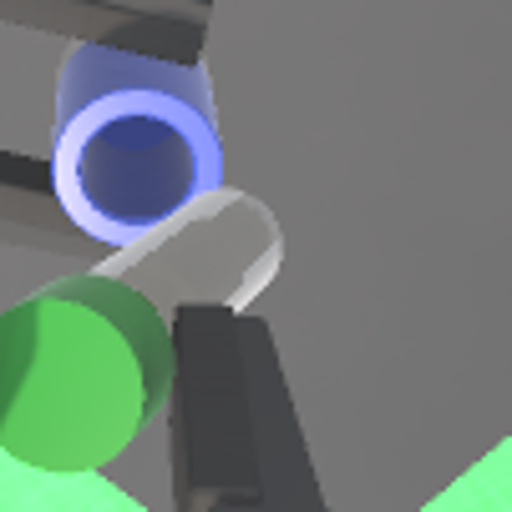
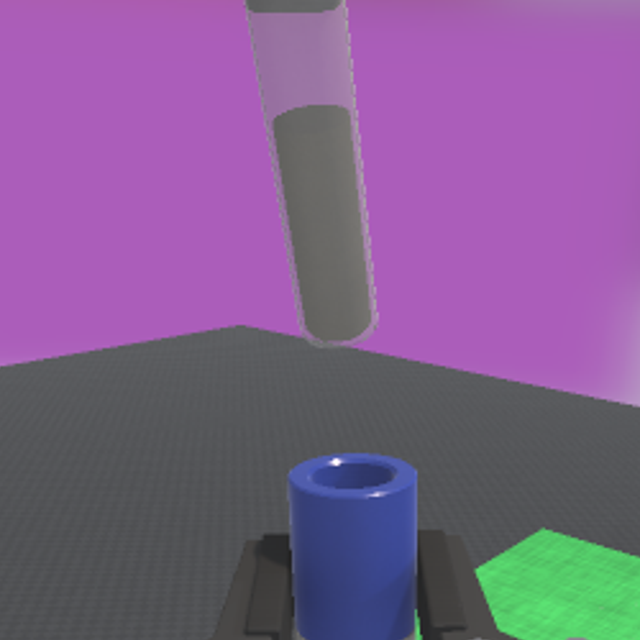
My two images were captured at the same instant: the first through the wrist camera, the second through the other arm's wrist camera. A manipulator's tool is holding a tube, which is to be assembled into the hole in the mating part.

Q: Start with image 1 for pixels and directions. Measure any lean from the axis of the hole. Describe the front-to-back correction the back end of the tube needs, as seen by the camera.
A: Leaning away from the camera

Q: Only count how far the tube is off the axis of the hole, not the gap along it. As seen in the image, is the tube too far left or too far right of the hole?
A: Too far right

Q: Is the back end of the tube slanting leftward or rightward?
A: It slants leftward.

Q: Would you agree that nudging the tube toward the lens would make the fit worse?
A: No

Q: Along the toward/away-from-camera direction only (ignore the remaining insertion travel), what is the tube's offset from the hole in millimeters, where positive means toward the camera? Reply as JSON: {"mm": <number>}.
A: {"mm": -2}

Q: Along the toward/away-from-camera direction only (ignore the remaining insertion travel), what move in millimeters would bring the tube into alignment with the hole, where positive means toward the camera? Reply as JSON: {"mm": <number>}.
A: {"mm": 2}
